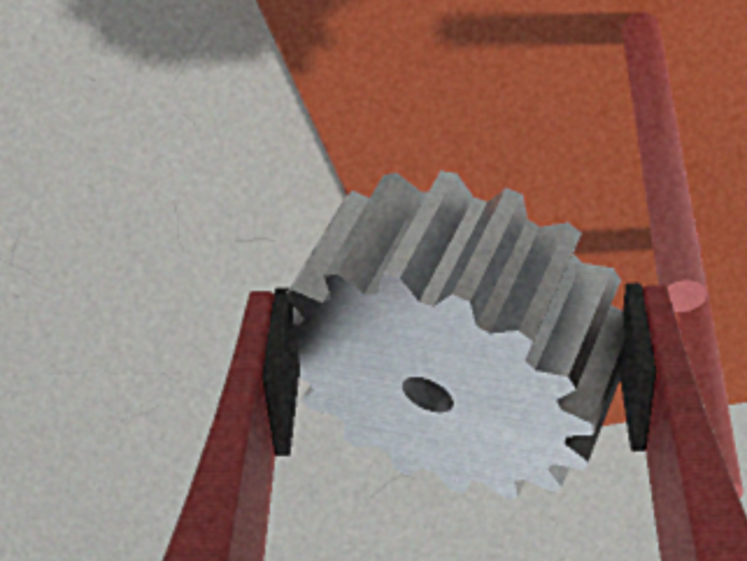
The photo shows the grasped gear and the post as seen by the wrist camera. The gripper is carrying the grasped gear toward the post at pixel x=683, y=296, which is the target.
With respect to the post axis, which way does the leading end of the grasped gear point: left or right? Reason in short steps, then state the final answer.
Leading end at [477, 294]
10 mm back along its center line: [448, 353]
If it were straight, that would be at [479, 355]
The difference has a component of 30.7 px left
At about 8.19 px/mm, that's 30.7 / 8.19 = 3.7 mm
Its rear end leans asin(3.7 / 10) = 22° that way, so its leading end points right
Final answer: Right
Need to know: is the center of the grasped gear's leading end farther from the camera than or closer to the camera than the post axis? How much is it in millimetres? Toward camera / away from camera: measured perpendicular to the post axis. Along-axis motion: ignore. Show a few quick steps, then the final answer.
Leading end at [477, 294], post at [683, 296]
Gap along the axis ≈ 7.9 mm
Pushed straight on, it lands at [476, 249]
Its miss has a component of 67.9 px closer to the camera
Scale that way ≈ 5.12 px/mm
Offset = 67.9 / 5.12 = 13.3 mm
Final answer: 13.3 mm closer
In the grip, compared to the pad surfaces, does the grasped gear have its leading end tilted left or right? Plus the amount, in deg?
22° right
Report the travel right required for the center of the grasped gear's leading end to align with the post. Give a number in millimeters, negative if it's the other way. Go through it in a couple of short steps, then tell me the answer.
Leading end at [477, 294], post at [683, 296]
Gap along the axis ≈ 7.9 mm
Pushed straight on, it lands at [476, 249]
Its miss has a component of 201.7 px left
Scale that way ≈ 7.57 px/mm
Offset = 201.7 / 7.57 = 26.6 mm
Final answer: 26.6
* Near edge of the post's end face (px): [683, 280]
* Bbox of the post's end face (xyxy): [660, 280, 706, 311]
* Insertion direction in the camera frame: [-0.01, -0.78, 0.63]
